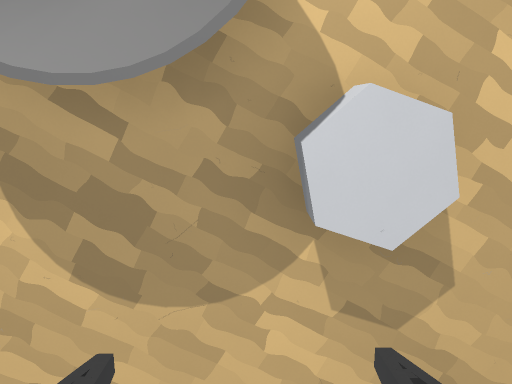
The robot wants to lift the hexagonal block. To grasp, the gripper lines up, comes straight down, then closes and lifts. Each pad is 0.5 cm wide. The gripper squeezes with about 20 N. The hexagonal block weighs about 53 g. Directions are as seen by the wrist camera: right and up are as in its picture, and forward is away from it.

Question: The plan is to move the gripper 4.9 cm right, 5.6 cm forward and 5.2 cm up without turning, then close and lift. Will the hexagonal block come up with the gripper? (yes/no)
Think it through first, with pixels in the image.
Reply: Open fingertips: (290, 169) and (456, 167)
Their height above the table: 1.4 cm
Way in: clear.
The fingers overlap it by 0.8 cm from their tips.
Width at the pads: 5.7 cm
Once gripped, the pads press on it about 10° from head-on.
Weight: about 53 g
Center of mass: (372, 166), 0.1 cm horizontally from the middle of where it's gripped
The pads can hold that.
Answer: yes

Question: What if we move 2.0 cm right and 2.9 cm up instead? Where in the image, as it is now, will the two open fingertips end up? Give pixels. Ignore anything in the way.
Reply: (194, 248) and (452, 244)

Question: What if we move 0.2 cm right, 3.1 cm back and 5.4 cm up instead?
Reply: (61, 127) and (437, 125)

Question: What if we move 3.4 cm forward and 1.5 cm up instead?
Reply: (150, 276) and (344, 273)

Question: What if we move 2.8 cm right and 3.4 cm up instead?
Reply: (224, 226) and (483, 223)
